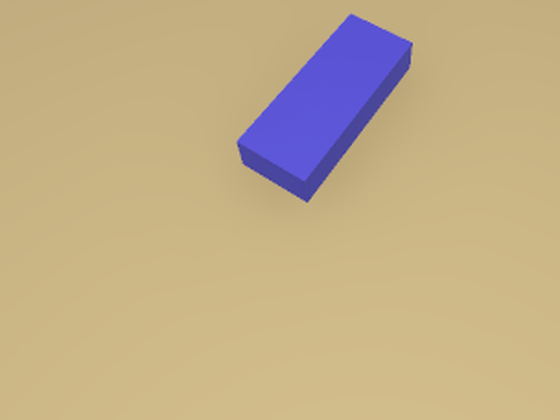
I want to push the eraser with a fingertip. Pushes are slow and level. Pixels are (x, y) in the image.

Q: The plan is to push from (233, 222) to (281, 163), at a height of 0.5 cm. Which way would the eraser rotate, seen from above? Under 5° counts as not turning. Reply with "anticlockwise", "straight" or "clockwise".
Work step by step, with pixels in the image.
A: In the image, it goes mostly up.
The center of mass is at (330, 101).
The push's line passes through the center of mass.
Pushing up, through the center of mass, slides it with almost no turn.
Answer: straight
